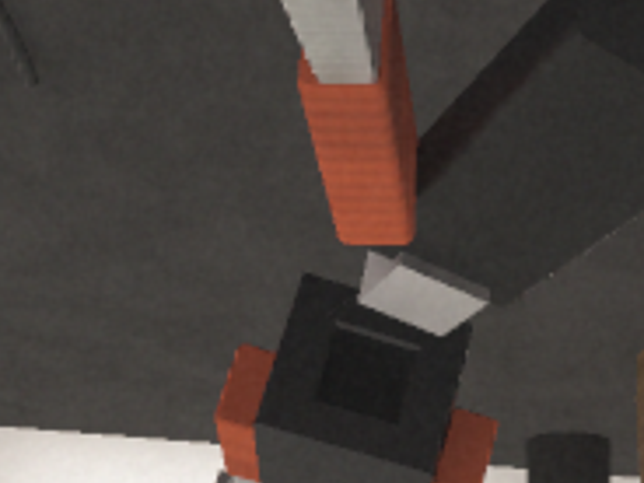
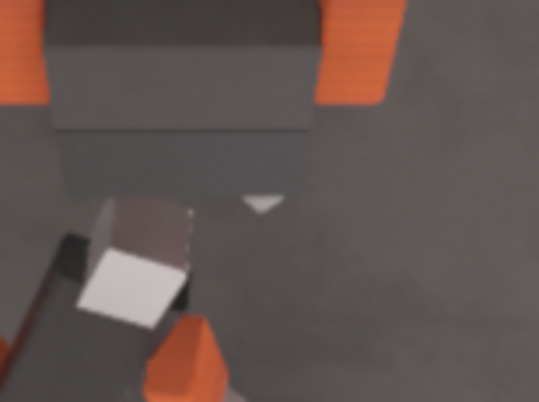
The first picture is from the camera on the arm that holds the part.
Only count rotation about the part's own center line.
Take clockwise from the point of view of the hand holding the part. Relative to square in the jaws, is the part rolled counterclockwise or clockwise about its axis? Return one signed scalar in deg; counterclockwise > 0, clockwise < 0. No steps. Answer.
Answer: -11
